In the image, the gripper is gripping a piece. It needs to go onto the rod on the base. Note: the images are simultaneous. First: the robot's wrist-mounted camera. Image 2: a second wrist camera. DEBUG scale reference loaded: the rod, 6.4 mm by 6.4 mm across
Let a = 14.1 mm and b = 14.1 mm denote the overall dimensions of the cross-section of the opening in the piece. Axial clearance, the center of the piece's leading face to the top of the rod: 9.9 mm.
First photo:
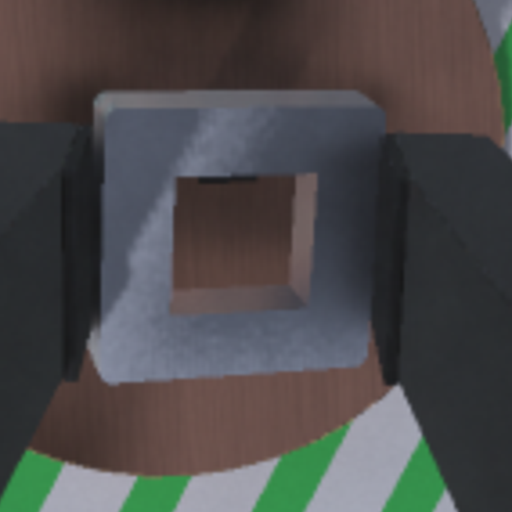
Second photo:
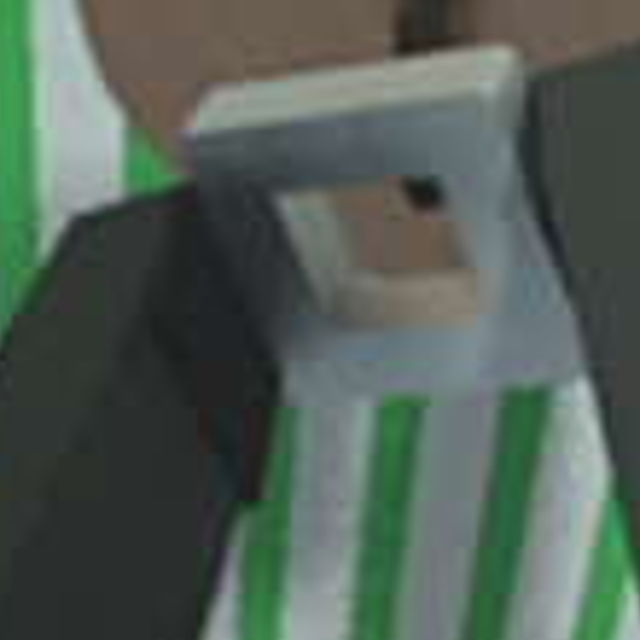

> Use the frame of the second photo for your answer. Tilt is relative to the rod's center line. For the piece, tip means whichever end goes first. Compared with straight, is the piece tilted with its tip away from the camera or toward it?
It's tilted with its tip away from the camera.

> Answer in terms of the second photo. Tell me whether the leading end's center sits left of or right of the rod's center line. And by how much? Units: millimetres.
2.1 mm left

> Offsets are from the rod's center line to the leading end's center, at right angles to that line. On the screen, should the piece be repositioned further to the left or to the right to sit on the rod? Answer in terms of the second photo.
It should be repositioned further to the right.

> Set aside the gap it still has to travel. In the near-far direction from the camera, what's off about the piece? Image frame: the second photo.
It's too near the camera.

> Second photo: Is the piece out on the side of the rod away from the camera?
No

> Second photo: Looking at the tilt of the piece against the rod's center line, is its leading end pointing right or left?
right

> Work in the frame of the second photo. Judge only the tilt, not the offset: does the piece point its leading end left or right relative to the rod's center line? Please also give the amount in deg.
16 degrees right

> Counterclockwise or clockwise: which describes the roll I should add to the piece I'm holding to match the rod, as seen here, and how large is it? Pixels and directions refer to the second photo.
Counterclockwise, 5°.

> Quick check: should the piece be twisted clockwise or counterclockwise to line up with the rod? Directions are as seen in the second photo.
counterclockwise
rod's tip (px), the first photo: (226, 153)
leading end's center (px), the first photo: (226, 222)
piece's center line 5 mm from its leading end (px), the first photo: (238, 238)
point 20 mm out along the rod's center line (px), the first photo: (229, 177)
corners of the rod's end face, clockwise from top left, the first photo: (194, 125), (254, 122), (257, 181), (198, 184)
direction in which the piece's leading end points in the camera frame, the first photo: [-0.32, -0.31, 0.89]
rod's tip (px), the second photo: (434, 178)
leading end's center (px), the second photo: (409, 206)
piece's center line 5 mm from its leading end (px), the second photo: (391, 244)
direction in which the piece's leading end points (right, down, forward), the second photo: [0.25, -0.46, 0.85]
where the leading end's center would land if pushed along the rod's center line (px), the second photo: (411, 130)
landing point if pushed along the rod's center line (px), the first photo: (225, 208)

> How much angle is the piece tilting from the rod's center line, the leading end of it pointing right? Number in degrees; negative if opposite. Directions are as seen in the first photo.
-13

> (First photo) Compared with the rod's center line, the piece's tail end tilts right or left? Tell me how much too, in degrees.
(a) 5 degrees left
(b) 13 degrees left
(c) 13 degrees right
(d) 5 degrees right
c
